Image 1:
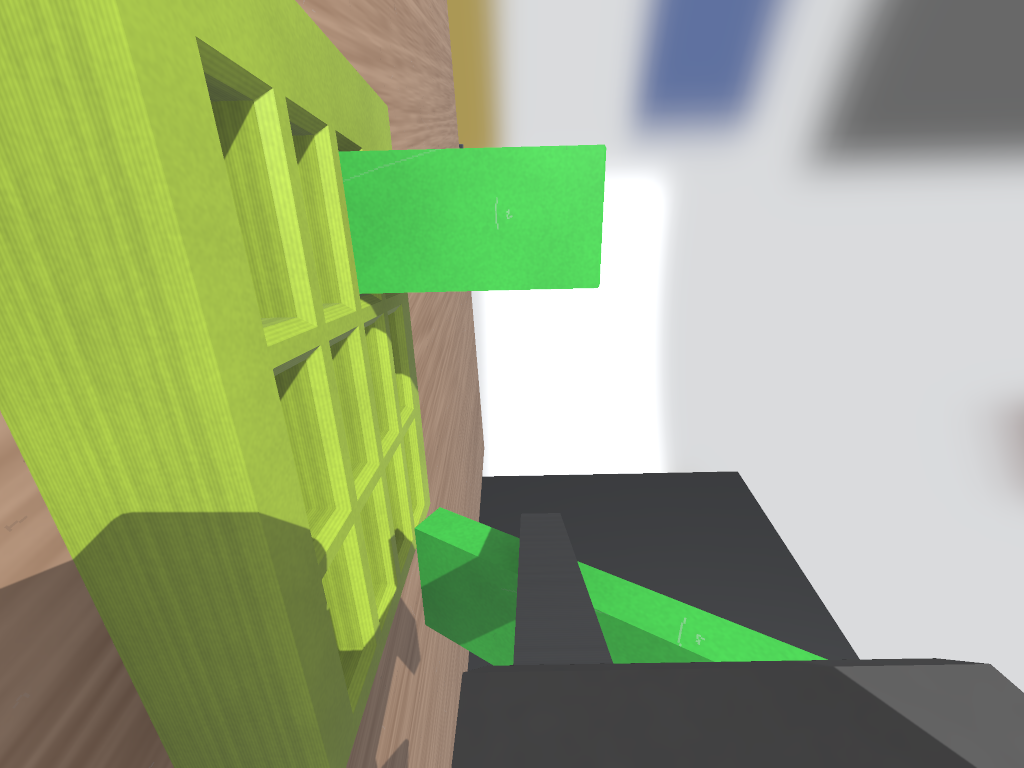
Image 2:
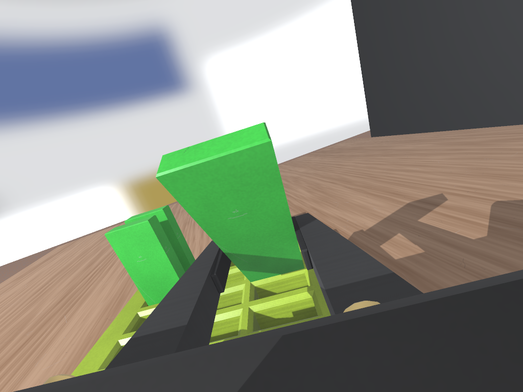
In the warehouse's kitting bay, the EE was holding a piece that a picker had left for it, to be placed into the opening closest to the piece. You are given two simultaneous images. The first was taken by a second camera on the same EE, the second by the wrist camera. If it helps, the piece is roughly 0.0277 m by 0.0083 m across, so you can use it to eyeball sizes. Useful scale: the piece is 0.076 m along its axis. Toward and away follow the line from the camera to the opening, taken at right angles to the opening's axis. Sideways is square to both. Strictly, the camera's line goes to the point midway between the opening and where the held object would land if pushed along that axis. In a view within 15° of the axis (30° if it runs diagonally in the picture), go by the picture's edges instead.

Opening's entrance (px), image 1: (381, 553)
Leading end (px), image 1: (430, 565)
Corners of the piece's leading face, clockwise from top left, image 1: (414, 528), (437, 509), (444, 598), (424, 621)
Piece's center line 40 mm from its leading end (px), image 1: (596, 647)
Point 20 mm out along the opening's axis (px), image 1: (464, 551)
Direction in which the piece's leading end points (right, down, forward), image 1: [-0.86, -0.15, 0.48]
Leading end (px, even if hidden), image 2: (275, 267)
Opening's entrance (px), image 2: (279, 283)
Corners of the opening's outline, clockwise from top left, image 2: (253, 283), (303, 270), (307, 283), (252, 297)
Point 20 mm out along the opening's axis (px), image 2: (268, 253)
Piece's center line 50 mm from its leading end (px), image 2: (245, 210)
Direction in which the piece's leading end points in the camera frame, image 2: [0.25, 0.64, 0.73]
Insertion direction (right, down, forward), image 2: [0.30, 0.91, 0.29]
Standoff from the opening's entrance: 12 mm
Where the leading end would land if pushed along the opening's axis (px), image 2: (282, 286)
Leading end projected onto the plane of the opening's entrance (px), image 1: (378, 566)
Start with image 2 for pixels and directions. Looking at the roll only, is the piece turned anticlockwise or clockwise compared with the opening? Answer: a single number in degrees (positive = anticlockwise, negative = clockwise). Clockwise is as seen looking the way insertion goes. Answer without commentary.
0
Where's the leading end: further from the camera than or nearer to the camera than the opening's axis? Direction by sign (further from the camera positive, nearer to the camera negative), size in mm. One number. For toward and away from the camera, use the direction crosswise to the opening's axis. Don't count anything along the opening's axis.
-3
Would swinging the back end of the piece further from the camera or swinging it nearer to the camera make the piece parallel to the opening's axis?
Further
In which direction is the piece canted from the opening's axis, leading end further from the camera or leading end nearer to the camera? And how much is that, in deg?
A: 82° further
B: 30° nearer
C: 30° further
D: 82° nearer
C
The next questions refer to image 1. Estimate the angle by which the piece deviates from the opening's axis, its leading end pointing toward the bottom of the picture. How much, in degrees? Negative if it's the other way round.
-20
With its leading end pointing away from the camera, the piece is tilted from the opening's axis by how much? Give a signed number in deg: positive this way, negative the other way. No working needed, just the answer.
23
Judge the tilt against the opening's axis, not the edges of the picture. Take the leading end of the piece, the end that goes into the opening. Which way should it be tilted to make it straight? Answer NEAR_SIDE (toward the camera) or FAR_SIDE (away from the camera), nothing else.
NEAR_SIDE
